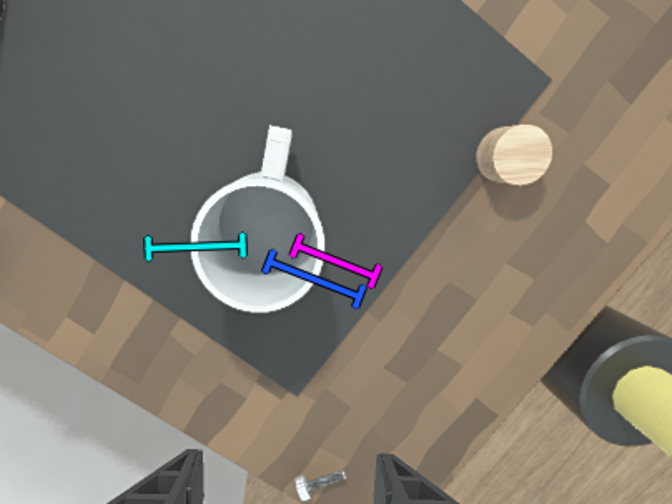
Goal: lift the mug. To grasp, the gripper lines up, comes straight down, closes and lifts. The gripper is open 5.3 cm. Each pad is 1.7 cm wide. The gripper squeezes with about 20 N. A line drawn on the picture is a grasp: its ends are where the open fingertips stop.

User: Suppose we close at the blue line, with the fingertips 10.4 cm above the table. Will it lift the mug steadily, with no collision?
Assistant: No
